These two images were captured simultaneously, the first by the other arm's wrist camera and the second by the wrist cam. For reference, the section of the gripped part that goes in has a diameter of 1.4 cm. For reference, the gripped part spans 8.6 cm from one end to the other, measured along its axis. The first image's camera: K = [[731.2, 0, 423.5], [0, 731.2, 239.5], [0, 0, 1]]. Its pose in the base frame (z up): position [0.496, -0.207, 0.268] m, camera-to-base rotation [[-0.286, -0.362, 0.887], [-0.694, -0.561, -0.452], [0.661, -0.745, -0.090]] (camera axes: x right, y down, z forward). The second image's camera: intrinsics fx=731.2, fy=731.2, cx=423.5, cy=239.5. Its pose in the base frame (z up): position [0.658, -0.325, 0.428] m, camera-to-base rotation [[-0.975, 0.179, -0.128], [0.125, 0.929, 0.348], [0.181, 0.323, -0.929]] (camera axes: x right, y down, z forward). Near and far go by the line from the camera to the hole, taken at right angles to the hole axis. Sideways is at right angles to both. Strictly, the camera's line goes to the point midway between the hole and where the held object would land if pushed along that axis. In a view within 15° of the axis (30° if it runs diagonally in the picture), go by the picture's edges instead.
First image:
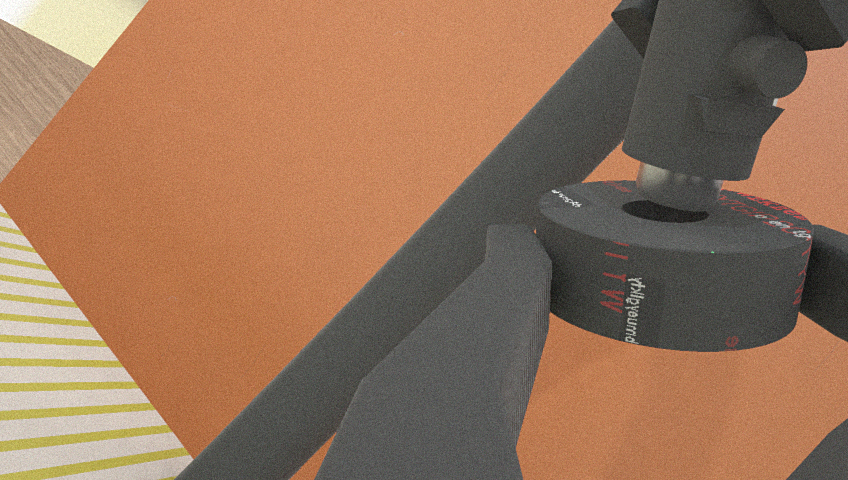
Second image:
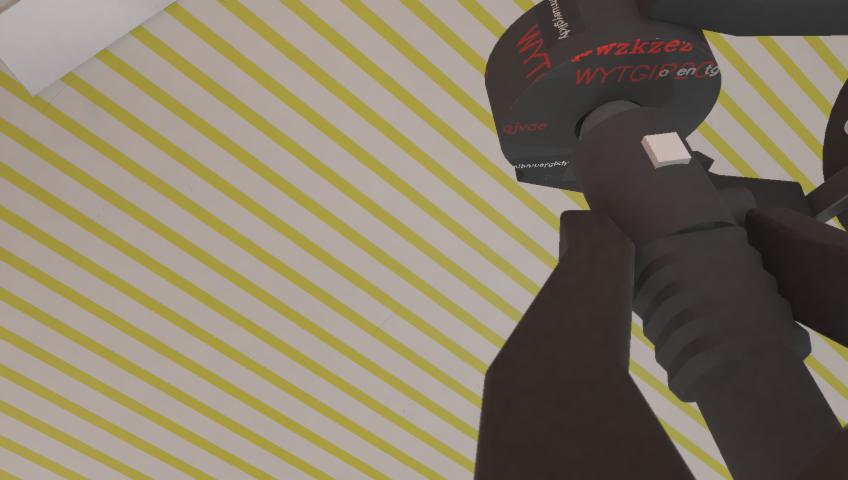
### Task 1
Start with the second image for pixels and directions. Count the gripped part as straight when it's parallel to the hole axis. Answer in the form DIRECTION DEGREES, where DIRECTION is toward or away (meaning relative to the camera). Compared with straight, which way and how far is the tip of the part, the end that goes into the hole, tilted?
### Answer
away 4
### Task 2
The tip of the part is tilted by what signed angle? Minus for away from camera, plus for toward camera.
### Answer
-4°
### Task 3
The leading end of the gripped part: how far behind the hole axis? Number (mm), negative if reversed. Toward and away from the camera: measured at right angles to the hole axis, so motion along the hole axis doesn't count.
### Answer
-2.5
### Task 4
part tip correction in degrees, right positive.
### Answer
7
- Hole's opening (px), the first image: (664, 210)
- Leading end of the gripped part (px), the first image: (673, 199)
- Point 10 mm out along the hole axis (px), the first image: (671, 153)
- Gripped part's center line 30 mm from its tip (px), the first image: (723, 22)
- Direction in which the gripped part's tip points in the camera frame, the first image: [-0.15, 0.93, 0.34]
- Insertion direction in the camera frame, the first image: [-0.02, 0.95, 0.31]
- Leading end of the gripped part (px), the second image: (609, 122)
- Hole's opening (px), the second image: (609, 123)
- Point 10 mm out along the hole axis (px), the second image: (622, 162)
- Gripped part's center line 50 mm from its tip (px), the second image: (724, 338)
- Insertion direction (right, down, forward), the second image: [-0.15, -0.87, 0.47]
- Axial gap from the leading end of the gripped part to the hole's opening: 1.6 mm
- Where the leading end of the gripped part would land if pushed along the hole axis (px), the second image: (607, 116)
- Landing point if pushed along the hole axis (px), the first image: (672, 208)
